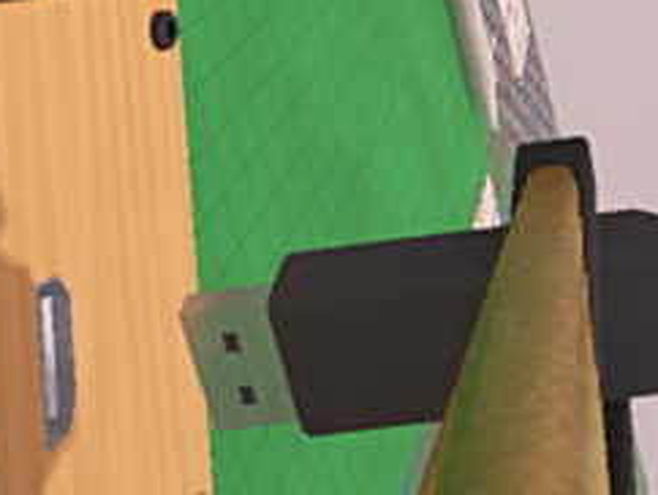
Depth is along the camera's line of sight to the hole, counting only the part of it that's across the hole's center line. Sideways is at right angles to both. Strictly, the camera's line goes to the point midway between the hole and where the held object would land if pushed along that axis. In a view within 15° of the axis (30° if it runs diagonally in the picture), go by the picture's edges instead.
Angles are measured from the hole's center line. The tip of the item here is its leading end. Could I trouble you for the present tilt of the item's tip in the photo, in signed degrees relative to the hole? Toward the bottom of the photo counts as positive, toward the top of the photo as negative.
+2.9°
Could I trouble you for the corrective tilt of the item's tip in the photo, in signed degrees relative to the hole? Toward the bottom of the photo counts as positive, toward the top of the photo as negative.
-2.9°
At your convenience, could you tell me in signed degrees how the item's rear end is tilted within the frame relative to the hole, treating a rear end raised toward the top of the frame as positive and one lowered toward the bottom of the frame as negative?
+2.9°
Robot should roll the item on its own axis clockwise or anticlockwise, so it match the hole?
clockwise
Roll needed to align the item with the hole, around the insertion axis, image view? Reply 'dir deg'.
cw 22.7
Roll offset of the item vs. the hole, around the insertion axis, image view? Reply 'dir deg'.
ccw 22.7
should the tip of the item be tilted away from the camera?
yes
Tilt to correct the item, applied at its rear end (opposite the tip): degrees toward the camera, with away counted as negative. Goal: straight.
1.6°
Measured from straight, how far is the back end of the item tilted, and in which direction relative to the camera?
1.6°, away from the camera
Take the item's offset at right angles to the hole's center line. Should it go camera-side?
Yes.
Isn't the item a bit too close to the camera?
No
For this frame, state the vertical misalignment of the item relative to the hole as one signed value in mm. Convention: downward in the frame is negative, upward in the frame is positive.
-0.9 mm
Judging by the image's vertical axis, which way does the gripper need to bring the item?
Up
